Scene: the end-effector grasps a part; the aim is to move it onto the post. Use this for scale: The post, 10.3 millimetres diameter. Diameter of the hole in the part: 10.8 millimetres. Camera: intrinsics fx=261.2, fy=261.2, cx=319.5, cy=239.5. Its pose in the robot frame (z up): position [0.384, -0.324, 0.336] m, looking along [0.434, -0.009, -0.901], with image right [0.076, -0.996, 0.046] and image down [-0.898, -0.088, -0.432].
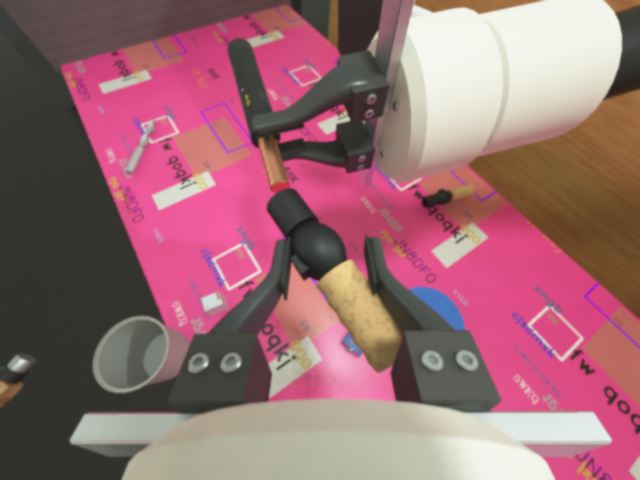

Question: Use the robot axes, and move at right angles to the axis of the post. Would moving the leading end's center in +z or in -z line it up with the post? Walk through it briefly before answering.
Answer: Move right ≈ 1.1 mm, along [0.36, -0.93, 0.08]
Move away from the camera ≈ 4.8 mm, along [0.04, -0.07, -1.00]
z: 1.1 × 0.08 + 4.8 × -1.0 = -4.7 mm
=> -z

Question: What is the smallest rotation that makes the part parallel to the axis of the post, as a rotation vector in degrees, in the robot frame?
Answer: [1, -2, -17]

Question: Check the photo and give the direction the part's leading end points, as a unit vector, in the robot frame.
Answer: [0.78, 0.62, -0.02]

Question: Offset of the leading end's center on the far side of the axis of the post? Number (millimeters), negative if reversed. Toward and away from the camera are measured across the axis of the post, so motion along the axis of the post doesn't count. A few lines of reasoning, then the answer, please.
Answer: Leading end at (282, 201), post at (280, 188)
Gap along the axis ≈ 11.0 mm
Pushed straight on, it lands at (276, 182)
Its miss has a component of 5.9 px towards the camera
Scale that way ≈ 1.23 px/mm
Offset = 5.9 / 1.23 = 4.8 mm
=> -4.8

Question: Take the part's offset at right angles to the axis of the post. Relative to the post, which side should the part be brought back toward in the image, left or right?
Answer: Right

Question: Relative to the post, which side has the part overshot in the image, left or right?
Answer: Left

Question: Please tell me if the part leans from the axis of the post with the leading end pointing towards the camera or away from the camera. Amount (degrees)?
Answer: 1° away

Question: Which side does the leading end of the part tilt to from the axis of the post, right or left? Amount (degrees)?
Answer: 17° left

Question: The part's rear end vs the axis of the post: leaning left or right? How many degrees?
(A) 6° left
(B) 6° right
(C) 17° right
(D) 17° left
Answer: C

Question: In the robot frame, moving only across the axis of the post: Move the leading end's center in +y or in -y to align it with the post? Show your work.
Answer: Move right ≈ 1.1 mm, along [0.36, -0.93, 0.08]
Move away from the camera ≈ 4.8 mm, along [0.04, -0.07, -1.00]
y: 1.1 × -0.93 + 4.8 × -0.07 = -1.4 mm
=> -y

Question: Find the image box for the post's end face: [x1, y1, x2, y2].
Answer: [271, 182, 289, 193]

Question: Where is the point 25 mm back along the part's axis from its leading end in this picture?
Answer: (310, 240)

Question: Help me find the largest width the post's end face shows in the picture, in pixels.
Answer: 18

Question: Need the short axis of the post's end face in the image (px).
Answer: 11

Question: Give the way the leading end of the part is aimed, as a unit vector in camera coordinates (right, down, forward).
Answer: [-0.56, -0.75, 0.36]
